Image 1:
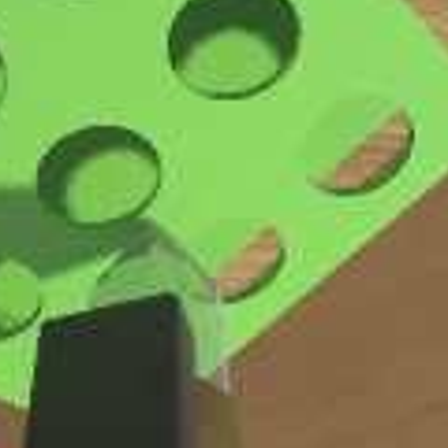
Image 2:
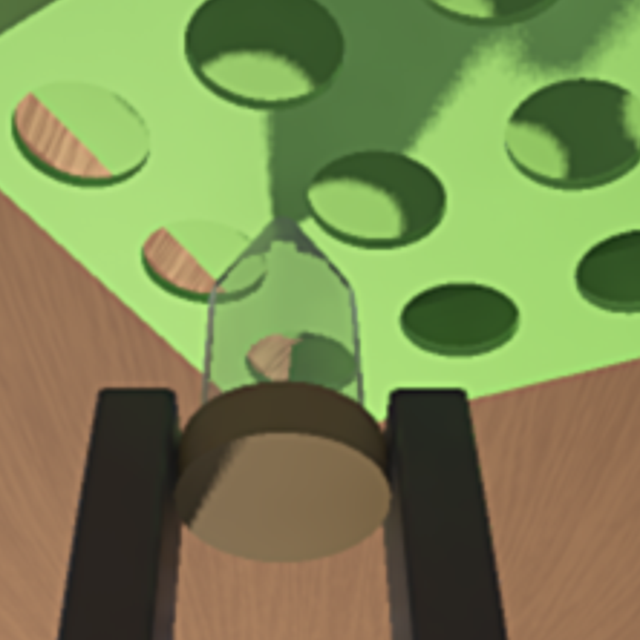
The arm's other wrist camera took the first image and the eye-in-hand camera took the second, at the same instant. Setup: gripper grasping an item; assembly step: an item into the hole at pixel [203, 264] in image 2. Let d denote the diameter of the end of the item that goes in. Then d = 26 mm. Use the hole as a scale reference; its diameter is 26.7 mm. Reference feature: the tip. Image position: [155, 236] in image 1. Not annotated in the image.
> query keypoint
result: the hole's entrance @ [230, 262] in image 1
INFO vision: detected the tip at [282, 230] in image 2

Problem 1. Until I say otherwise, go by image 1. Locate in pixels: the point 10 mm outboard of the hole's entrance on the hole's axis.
[241, 290]
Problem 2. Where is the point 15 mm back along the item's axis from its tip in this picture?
[155, 280]
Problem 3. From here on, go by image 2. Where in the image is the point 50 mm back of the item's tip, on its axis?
[282, 421]
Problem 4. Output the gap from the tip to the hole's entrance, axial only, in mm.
2.3 mm
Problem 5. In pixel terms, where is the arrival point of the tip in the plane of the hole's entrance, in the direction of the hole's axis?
[283, 221]
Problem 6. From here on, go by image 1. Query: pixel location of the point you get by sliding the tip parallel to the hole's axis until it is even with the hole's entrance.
[153, 230]
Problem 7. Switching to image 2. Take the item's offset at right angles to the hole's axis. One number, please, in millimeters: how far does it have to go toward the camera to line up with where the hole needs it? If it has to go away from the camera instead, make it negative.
-16.2 mm
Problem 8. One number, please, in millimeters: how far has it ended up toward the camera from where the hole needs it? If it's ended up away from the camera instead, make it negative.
+16.2 mm
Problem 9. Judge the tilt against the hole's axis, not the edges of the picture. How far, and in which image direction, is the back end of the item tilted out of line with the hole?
3° to the right
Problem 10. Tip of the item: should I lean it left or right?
Right.
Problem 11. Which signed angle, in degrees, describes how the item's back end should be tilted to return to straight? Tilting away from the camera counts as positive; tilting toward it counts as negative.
+11°
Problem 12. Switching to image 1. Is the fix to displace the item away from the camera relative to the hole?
Yes
